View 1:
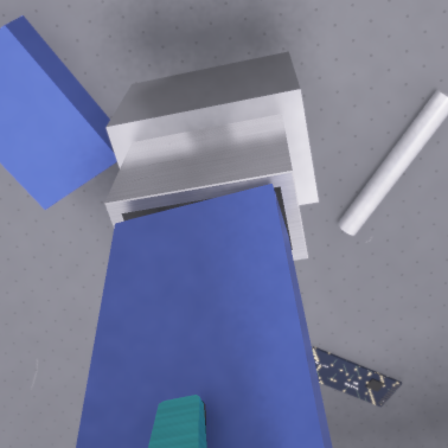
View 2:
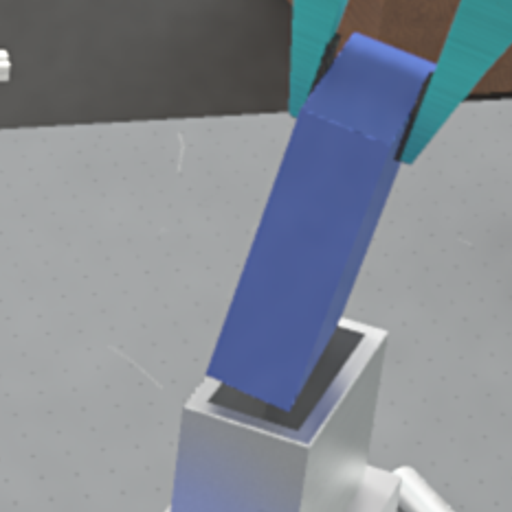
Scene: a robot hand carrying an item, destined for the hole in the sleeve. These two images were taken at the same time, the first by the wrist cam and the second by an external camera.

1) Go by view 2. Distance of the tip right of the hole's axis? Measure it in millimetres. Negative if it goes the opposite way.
-4.0
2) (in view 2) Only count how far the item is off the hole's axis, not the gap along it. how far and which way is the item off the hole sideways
4.0 mm left
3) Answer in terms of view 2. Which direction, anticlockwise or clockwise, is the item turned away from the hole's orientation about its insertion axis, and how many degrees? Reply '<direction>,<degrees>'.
anticlockwise,4
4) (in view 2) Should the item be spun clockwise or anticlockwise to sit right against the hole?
clockwise
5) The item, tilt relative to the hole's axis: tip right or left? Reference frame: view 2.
Left
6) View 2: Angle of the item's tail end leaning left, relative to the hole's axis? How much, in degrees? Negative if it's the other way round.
-11
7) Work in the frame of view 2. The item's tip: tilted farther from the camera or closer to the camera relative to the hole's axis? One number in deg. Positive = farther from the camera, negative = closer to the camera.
1
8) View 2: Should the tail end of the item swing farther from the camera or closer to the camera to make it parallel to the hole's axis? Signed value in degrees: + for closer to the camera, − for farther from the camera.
-1
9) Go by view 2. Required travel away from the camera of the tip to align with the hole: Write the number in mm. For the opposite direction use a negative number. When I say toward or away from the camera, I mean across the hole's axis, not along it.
-0.9
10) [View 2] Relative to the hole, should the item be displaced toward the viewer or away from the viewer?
Toward the viewer
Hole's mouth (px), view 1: (207, 231)
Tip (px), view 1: (202, 229)
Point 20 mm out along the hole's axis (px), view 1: (203, 271)
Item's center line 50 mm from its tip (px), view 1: (206, 380)
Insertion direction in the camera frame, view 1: [0.06, -0.44, 0.90]
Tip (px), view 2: (274, 346)
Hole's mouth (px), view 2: (288, 367)
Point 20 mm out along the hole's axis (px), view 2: (298, 297)
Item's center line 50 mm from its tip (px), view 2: (338, 177)
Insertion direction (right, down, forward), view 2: [-0.05, 0.88, 0.47]
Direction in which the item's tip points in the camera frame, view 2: [-0.22, 0.84, 0.50]
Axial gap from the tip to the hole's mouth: 4.6 mm
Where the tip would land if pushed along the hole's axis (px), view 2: (272, 362)
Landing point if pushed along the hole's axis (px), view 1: (203, 221)
